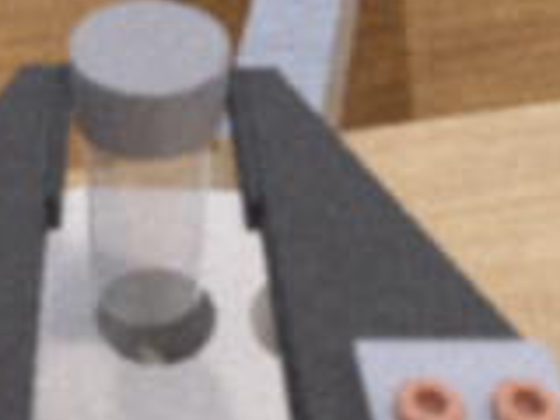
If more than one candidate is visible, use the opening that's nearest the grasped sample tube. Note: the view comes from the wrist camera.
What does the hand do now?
Move the grasped sample tube 1.6 mm right and 1.7 mm to the near side. Then slide it straight in.
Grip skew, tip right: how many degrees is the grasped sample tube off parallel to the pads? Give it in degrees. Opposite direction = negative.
1
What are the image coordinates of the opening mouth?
x=156, y=314
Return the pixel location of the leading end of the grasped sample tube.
x=145, y=284
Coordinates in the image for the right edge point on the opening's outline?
x=217, y=316
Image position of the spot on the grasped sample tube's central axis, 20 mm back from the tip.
x=147, y=184
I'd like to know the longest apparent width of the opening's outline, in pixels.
122
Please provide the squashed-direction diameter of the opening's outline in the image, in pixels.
98
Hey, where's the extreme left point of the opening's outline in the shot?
x=95, y=312
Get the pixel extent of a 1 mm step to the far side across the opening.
5.4
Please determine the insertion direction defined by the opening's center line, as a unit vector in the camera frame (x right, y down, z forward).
[0.00, 0.82, 0.57]
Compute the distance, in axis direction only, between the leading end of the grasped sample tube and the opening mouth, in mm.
4.5
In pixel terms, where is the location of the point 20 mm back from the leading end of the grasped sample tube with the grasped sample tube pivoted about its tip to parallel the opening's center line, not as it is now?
x=148, y=186
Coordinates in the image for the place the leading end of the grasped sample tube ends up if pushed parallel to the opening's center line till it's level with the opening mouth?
x=145, y=305
